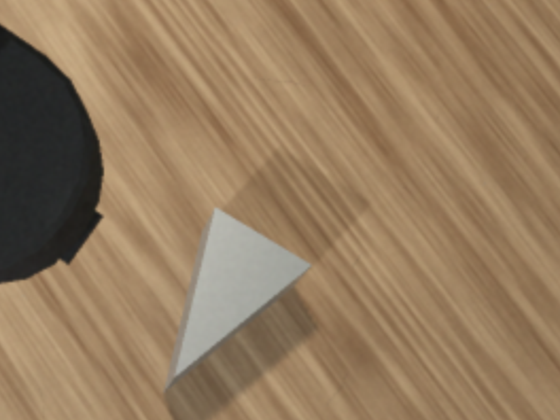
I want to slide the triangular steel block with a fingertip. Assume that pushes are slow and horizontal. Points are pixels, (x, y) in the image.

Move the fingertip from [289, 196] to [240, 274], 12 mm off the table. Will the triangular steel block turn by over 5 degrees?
No.
